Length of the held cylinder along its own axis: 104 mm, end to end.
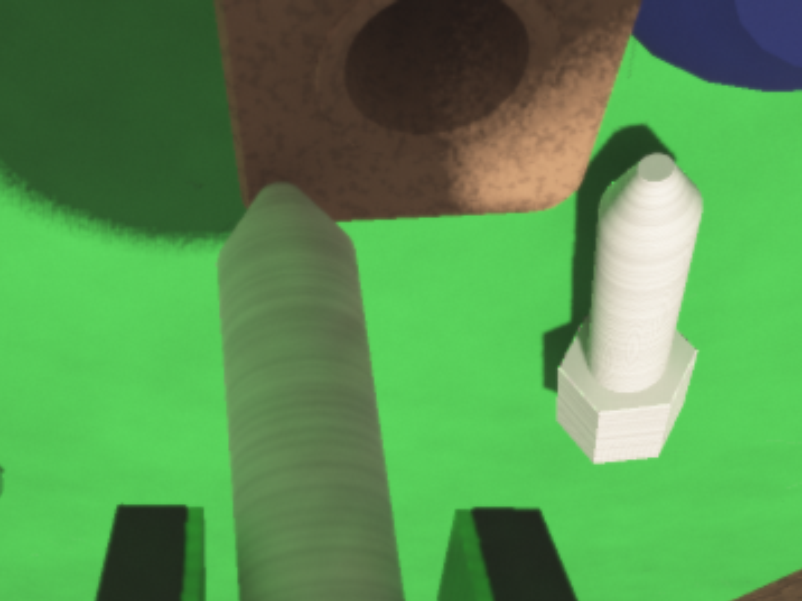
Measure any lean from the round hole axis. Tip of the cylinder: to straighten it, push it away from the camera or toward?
Toward
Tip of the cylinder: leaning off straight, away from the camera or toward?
Away
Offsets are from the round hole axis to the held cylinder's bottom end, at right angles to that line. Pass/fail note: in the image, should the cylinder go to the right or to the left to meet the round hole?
To the right
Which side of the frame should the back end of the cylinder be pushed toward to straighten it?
Left
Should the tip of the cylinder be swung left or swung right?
It should be swung right.
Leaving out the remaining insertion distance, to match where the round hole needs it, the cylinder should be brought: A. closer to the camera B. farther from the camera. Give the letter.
A
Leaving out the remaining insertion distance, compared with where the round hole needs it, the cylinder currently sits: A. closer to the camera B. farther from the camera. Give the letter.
B
